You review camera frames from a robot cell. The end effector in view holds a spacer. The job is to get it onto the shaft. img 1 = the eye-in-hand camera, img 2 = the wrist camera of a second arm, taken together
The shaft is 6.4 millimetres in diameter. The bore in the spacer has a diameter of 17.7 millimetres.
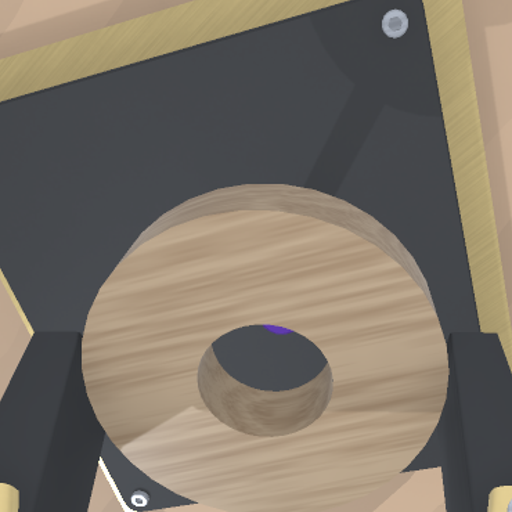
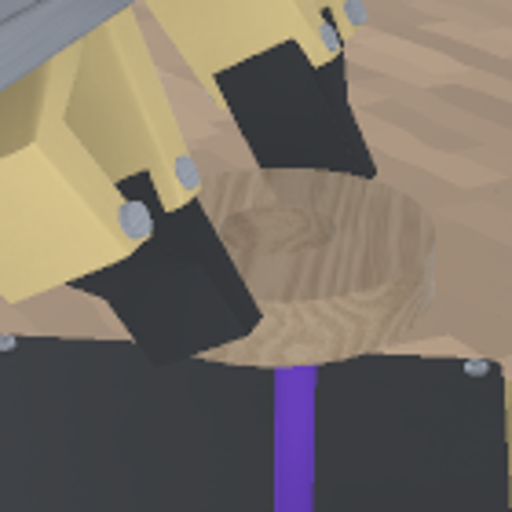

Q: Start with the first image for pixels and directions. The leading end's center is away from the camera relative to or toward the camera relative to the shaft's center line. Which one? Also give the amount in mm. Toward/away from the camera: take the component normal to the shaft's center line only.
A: 3.5 mm away
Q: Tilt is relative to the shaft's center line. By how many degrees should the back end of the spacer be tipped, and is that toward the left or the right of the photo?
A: 3°, toward the left.
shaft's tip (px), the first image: (279, 317)
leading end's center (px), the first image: (271, 341)
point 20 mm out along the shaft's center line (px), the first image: (258, 401)
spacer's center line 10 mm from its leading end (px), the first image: (265, 381)
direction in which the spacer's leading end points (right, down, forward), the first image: [0.02, -0.45, 0.89]
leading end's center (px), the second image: (278, 291)
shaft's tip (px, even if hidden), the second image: (296, 305)
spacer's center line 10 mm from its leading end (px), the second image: (277, 231)
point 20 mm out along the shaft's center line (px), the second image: (297, 181)
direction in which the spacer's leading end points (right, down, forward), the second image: [0.01, 0.84, 0.54]
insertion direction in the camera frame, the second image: [-0.01, 0.87, 0.50]
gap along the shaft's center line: 1.4 mm
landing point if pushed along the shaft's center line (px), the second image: (278, 299)
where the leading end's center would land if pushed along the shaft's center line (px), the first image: (273, 336)
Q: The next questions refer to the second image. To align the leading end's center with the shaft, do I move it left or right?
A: right
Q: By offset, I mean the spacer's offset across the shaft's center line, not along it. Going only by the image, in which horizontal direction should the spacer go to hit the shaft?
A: Rightward
